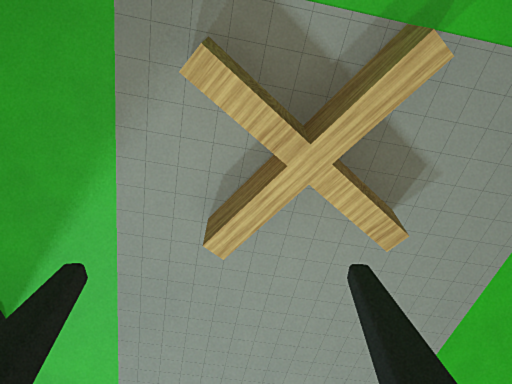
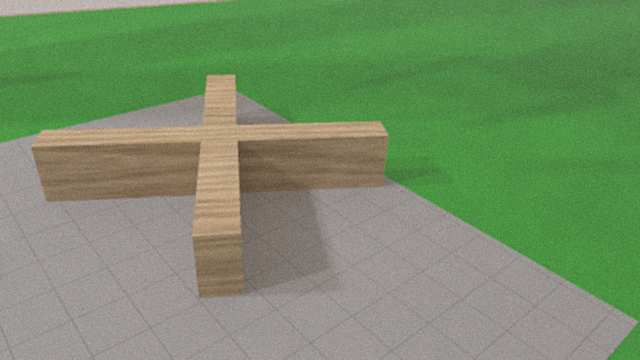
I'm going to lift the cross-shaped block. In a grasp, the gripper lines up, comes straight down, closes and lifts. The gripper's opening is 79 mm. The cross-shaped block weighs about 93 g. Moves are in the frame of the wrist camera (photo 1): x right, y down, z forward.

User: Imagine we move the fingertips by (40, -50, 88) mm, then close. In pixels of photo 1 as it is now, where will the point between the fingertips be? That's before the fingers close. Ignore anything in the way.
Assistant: (306, 146)

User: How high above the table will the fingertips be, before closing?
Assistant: 18 mm

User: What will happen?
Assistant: It's held firmly, and lifts cleanly.
